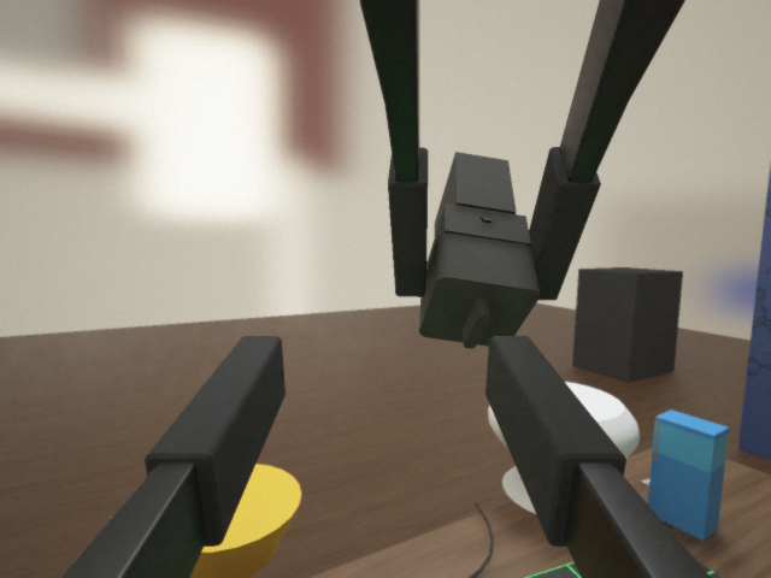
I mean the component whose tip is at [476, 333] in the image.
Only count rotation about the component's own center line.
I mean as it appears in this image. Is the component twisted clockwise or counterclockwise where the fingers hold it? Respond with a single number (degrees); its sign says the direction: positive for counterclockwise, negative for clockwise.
-11
